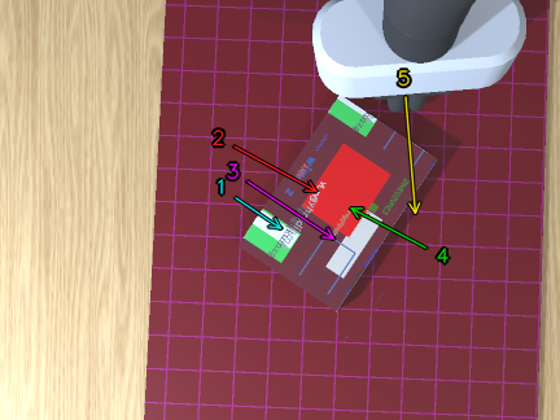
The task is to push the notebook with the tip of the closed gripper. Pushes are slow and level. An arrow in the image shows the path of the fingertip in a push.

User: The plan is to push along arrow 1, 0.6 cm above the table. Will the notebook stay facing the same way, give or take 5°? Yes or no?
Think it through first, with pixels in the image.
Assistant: The push goes from (235, 197) to (280, 228).
In the image, it goes mostly right.
The center of mass is at (338, 203).
The push's line passes below the center of mass.
Pushing right, below the center of mass, turns it counterclockwise.
Answer: No
